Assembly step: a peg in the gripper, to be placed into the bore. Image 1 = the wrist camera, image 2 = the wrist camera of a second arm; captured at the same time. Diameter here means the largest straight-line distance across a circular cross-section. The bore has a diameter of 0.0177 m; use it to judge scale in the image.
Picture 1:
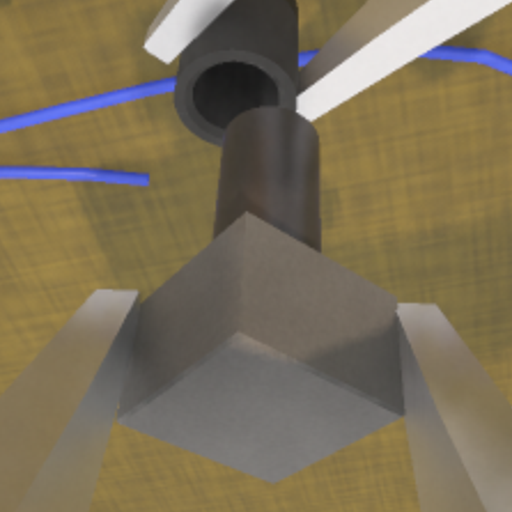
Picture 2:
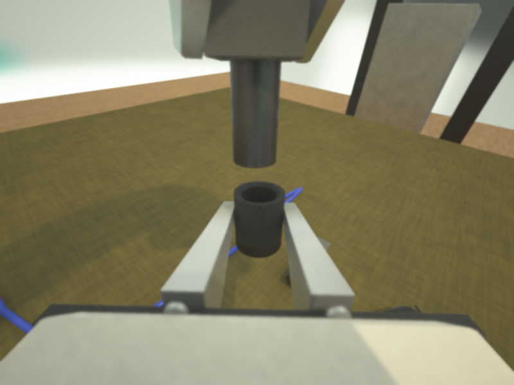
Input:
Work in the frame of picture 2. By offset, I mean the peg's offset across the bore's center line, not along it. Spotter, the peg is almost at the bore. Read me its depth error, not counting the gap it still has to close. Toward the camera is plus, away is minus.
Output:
+9.8 mm
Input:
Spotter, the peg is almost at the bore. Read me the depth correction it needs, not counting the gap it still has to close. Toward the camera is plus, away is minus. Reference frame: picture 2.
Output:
-9.8 mm
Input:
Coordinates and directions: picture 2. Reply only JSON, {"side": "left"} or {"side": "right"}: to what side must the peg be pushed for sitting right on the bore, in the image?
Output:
{"side": "right"}
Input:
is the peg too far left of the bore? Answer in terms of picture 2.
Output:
yes
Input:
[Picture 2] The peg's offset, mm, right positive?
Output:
-2.3 mm
